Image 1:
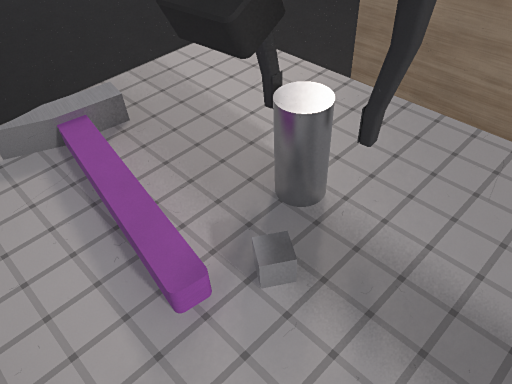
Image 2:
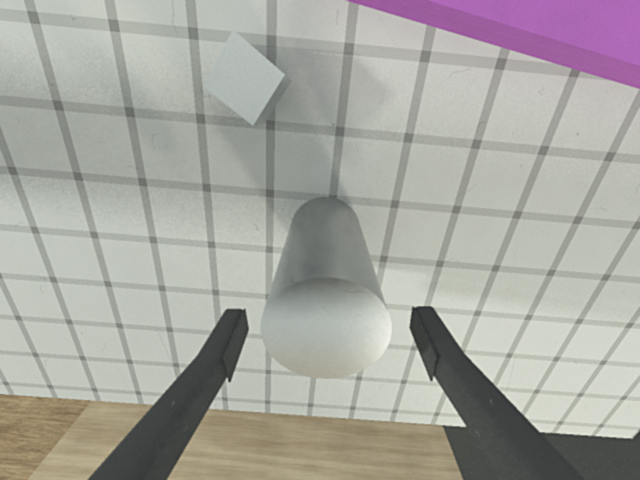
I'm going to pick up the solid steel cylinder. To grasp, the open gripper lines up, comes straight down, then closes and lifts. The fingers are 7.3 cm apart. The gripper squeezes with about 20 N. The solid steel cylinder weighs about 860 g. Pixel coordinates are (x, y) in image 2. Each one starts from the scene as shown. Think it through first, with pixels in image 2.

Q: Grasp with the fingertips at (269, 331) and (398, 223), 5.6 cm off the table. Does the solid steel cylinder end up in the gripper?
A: Way in: clear.
The fingers overlap it by 2.8 cm from their tips.
Width at the pads: 4.0 cm
Once gripped, the pads press on it head-on.
Weight: about 860 g
Center of mass: (325, 265), 0.1 cm horizontally from the middle of where it's gripped
The pads can hold that.
Answer: Yes.

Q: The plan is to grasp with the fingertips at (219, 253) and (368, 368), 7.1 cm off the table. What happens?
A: Way in: clear.
The fingers overlap it by 1.3 cm from their tips.
Width at the pads: 4.0 cm
Once gripped, the pads press on it about 10° from head-on.
Weight: about 860 g
Center of mass: (325, 265), 1.0 cm horizontally from the middle of where it's gripped
The pads can hold that.
Answer: It's held firmly, and lifts cleanly.

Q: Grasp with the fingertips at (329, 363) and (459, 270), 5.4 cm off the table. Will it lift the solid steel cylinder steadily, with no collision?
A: Way in: clear.
Between the pads: nothing. They close 0.8 cm to the side of it.
Answer: No.

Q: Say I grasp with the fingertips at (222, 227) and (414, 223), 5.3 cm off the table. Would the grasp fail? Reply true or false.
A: Way in: clear.
The fingers overlap it by 3.1 cm from their tips.
They meet a corner or a slope.
That's too steep for friction to hold.
Answer: true

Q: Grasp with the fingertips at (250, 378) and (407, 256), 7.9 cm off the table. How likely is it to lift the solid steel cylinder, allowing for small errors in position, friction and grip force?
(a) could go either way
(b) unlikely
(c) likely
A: Way in: clear.
The fingers overlap it by 0.5 cm from their tips.
Width at the pads: 4.0 cm
Once gripped, the pads press on it head-on.
Weight: about 860 g
Center of mass: (325, 265), 0.1 cm horizontally from the middle of where it's gripped
The pads can hold that.
Answer: c
